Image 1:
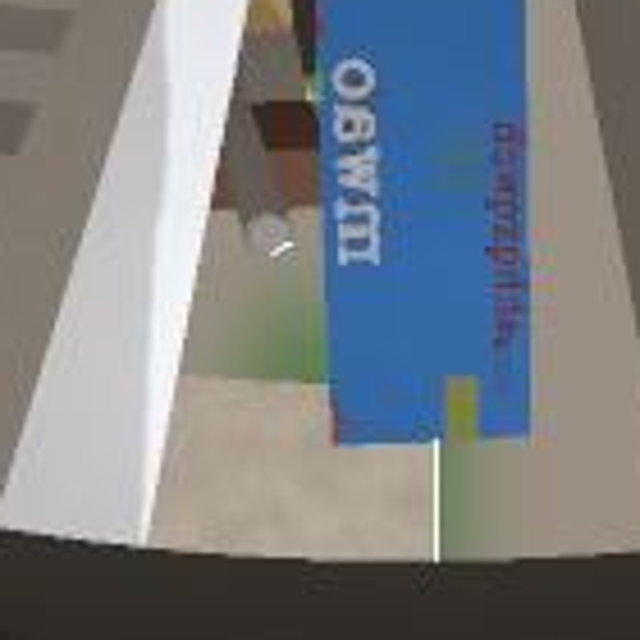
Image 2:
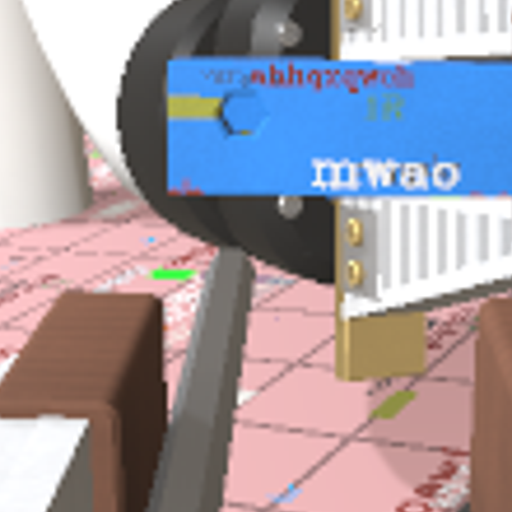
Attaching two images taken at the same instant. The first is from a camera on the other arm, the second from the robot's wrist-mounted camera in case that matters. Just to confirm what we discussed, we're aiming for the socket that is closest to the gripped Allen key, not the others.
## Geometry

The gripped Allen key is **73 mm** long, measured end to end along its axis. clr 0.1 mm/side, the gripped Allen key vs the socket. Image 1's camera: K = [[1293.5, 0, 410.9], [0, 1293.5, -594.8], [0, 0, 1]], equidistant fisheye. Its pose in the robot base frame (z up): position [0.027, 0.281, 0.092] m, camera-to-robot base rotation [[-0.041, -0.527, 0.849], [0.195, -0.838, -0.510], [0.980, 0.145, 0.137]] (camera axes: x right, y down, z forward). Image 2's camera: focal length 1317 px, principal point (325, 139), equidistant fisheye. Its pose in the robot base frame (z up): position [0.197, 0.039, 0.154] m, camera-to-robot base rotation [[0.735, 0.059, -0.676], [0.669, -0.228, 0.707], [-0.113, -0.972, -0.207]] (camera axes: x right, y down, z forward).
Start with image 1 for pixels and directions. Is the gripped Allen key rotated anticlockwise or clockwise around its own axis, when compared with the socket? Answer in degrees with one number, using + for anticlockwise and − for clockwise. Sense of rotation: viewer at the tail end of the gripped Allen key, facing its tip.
-2

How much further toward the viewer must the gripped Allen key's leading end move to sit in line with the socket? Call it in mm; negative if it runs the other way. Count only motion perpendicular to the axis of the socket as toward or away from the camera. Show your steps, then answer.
Tip at (268, 234), socket at (436, 284)
Gap along the axis ≈ 16.0 mm
Pushed straight in, it lands at (260, 288)
Its miss has a component of 2.9 px away from the viewer
Scale that way ≈ 8.61 px/mm
Offset = 2.9 / 8.61 = 0.3 mm
=> +0.3

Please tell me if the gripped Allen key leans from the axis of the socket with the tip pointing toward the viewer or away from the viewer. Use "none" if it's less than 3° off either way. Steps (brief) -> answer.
Tip at (268, 234)
50 mm back along its center line: (233, 117)
If it were straight, that would be at (286, 117)
The difference has a component of 0.2 px away from the viewer
At about 6.23 px/mm, that's 0.2 / 6.23 = 0.0 mm
Its tail end leans asin(0.0 / 50) = 0° that way
=> none

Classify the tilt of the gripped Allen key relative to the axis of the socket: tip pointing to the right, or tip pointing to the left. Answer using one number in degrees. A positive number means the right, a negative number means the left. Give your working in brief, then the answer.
Tip at (268, 234)
50 mm back along its center line: (233, 117)
If it were straight, that would be at (286, 117)
The difference has a component of 52.9 px to the left
At about 6.79 px/mm, that's 52.9 / 6.79 = 7.8 mm
Its tail end leans asin(7.8 / 50) = 9° that way, so its tip points to the right
=> +9

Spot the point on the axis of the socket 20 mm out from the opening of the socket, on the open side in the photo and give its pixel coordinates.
(424, 219)

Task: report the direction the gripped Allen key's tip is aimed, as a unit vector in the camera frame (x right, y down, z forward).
[0.21, -0.26, -0.94]

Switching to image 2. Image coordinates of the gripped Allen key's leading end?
(231, 268)

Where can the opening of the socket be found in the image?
(241, 115)

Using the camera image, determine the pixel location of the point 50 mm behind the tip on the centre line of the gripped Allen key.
(193, 465)

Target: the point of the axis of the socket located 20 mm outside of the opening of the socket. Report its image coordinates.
(230, 127)

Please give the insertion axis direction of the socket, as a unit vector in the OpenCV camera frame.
[0.00, -0.09, 1.00]

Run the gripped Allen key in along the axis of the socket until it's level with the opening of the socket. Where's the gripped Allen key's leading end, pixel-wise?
(240, 246)
